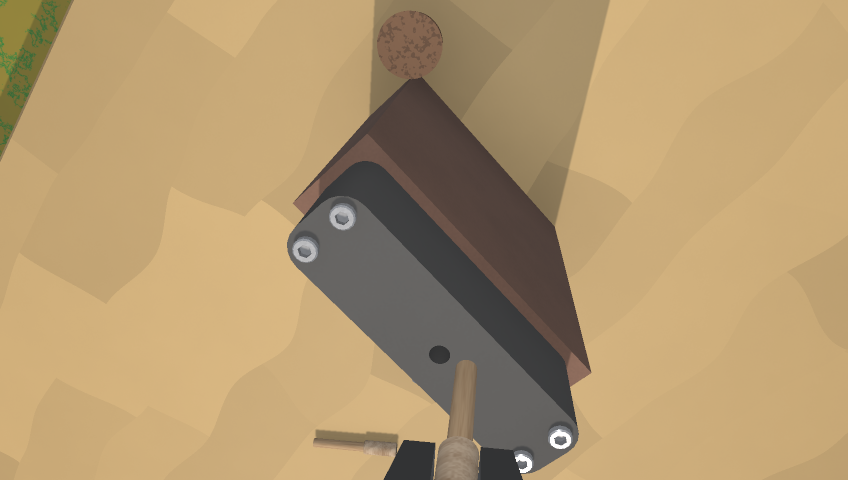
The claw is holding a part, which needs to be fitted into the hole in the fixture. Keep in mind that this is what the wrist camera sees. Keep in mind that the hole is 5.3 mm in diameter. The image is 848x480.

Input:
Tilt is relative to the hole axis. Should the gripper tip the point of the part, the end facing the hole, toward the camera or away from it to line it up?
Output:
Toward the camera

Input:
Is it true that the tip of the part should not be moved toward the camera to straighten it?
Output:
No

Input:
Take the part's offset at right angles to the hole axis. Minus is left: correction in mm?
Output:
-6.7 mm

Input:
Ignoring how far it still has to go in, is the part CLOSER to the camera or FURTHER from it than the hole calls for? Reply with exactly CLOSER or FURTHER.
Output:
CLOSER

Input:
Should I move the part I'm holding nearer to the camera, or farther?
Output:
I should move it farther.
